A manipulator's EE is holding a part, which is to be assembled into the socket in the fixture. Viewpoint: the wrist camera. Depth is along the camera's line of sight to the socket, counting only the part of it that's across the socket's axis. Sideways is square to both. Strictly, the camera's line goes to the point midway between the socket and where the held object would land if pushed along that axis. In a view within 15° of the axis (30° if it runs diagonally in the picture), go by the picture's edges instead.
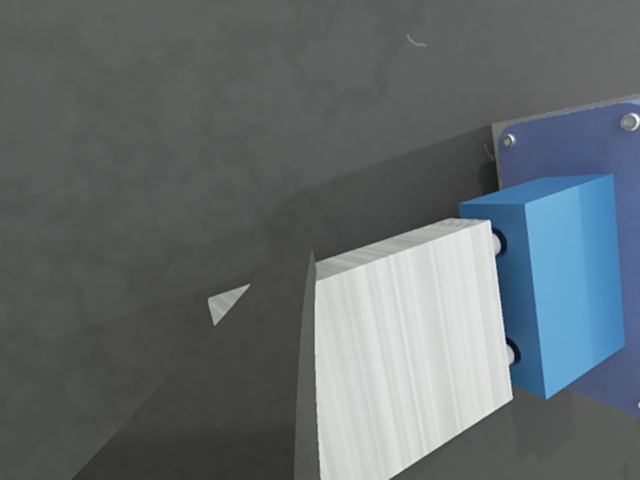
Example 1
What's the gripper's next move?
It's lined up and straight, so slide it straight in.
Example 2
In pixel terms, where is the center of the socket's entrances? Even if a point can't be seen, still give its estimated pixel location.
(500, 297)
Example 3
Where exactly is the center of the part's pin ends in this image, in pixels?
(498, 298)
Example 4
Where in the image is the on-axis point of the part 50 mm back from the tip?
(350, 370)
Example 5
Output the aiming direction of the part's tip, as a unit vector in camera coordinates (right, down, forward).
[0.86, -0.26, 0.43]
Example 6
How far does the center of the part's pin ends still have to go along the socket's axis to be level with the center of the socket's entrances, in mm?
0.8 mm
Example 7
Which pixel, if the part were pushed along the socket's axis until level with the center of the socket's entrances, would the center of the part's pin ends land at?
(500, 297)
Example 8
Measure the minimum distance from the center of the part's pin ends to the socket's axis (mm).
0.0 mm
